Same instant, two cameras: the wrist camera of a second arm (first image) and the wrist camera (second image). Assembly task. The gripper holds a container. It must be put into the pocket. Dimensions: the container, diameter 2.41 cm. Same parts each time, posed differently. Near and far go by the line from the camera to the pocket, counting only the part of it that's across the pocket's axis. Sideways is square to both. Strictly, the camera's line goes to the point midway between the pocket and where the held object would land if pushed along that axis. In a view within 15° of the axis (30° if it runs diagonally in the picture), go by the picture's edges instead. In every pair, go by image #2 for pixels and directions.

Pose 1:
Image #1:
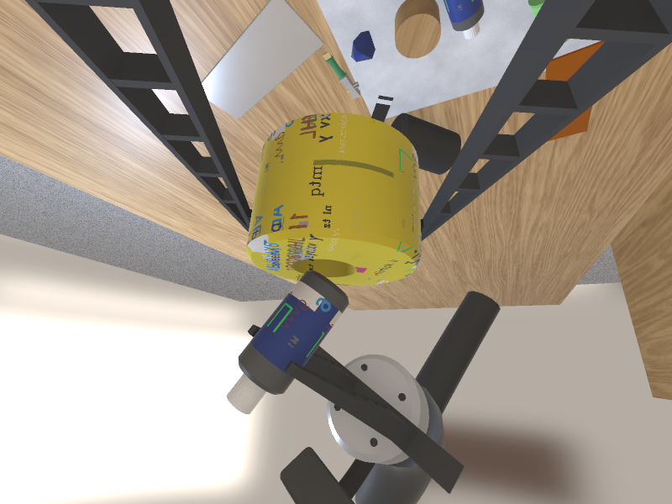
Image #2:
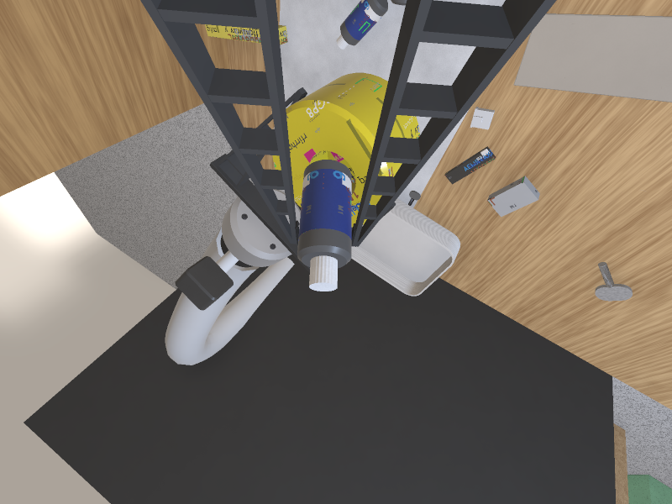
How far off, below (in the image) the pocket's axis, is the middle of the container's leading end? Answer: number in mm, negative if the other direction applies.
-2.8
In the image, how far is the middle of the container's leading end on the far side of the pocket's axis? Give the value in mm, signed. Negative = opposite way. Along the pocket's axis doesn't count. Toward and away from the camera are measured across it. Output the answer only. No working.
-4.7
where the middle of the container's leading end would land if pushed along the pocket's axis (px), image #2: (333, 167)
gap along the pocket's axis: 5.7 mm

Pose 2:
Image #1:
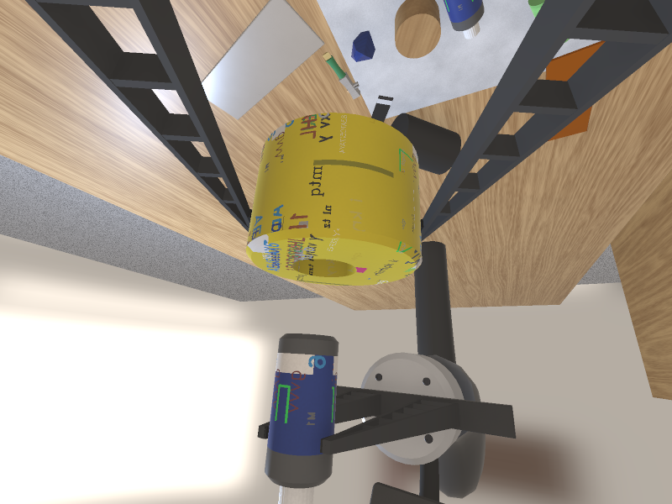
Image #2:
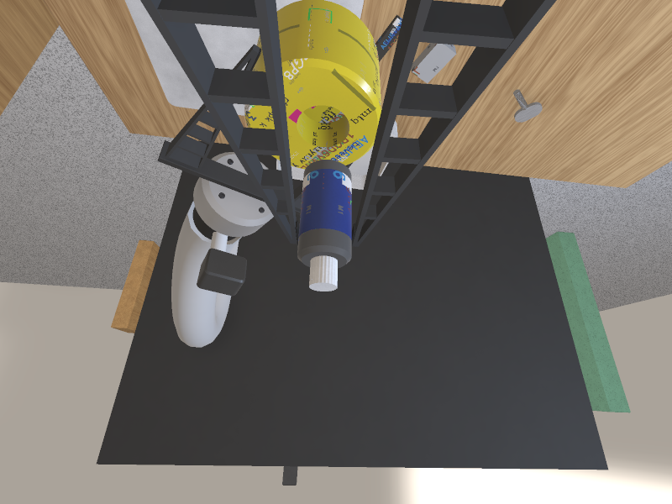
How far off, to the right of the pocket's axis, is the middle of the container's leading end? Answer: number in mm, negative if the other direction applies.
3.4
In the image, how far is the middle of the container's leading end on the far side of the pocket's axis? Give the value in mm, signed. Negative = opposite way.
2.1
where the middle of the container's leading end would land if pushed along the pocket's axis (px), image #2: (329, 131)
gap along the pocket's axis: 28.6 mm

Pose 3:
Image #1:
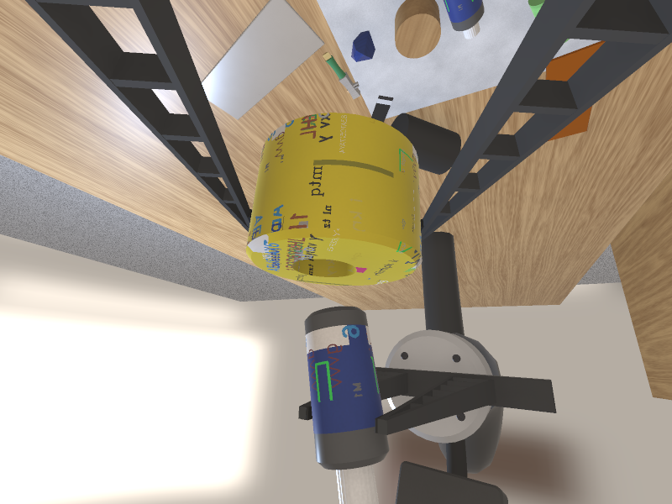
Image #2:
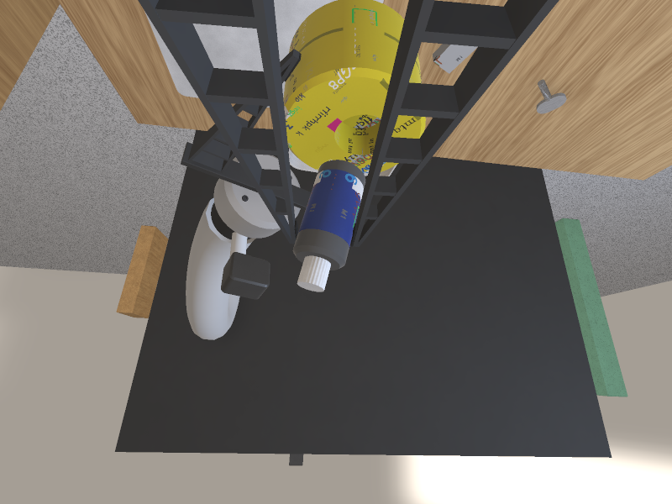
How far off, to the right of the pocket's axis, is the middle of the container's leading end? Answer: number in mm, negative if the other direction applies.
-9.8
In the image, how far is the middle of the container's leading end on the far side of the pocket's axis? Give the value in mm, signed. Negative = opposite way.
3.5
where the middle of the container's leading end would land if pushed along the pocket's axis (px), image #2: (343, 141)
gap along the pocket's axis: 20.2 mm
